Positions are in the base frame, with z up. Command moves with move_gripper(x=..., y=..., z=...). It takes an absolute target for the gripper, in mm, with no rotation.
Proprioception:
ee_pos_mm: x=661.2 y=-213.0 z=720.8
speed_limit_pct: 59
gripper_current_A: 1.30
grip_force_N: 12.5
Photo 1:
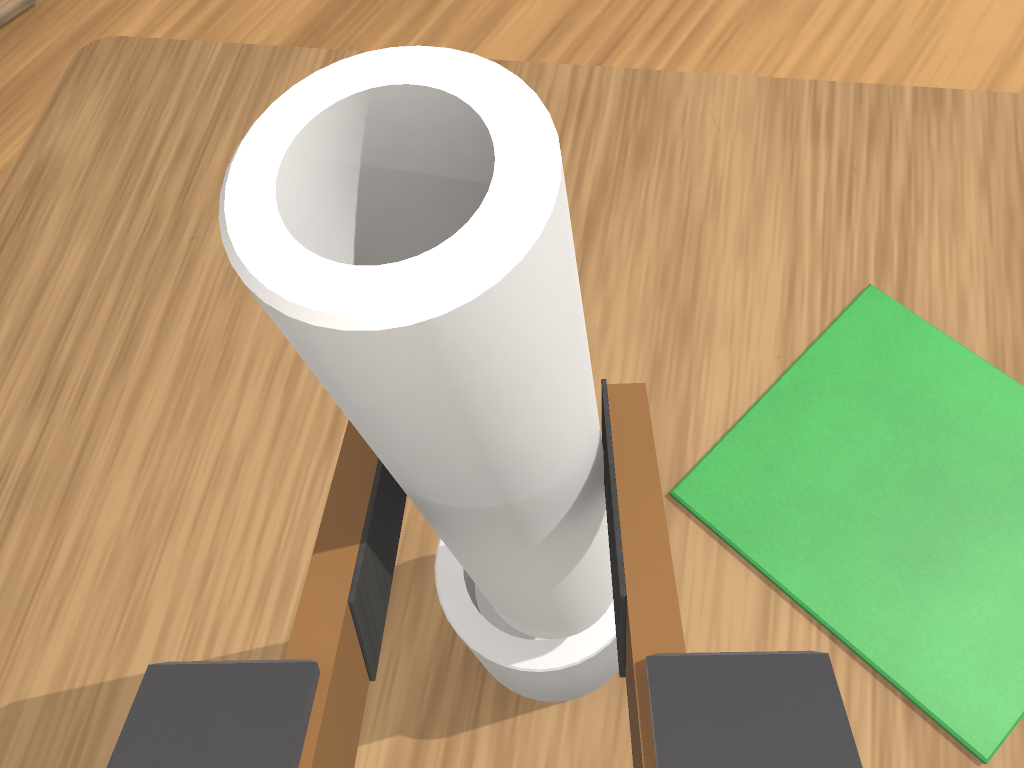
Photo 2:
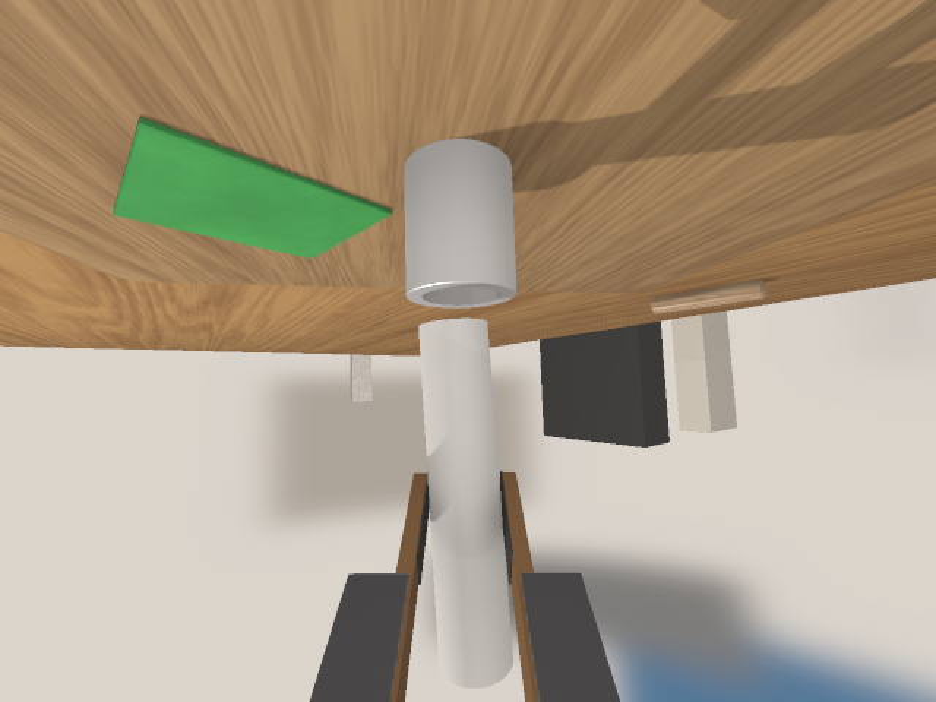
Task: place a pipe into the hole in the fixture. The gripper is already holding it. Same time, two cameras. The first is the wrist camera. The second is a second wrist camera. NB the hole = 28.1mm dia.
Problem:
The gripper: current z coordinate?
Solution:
720.8
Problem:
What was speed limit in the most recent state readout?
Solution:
59%
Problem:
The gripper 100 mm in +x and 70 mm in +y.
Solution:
move_gripper(x=761.2, y=-143.0, z=720.8)
